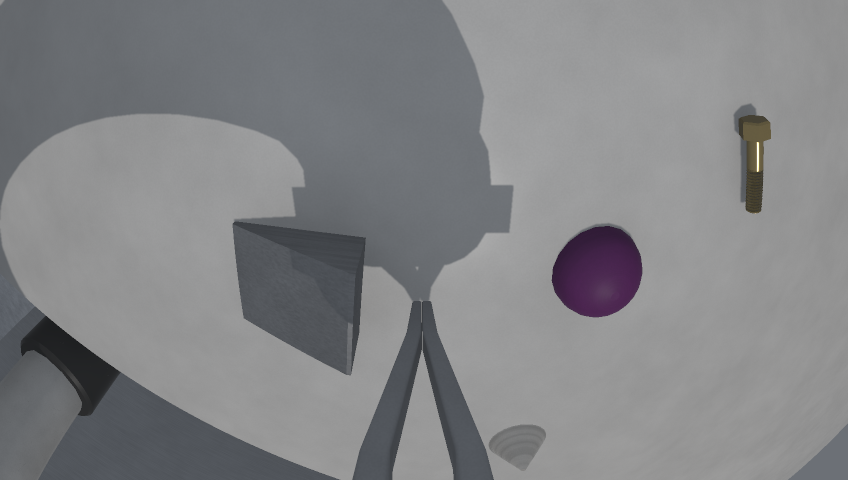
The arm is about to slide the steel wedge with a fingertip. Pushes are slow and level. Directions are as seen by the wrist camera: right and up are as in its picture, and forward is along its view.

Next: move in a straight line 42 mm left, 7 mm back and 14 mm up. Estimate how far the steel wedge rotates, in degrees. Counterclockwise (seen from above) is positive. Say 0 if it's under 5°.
15

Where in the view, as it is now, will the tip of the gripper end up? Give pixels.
[326, 281]

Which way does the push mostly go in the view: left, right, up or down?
left
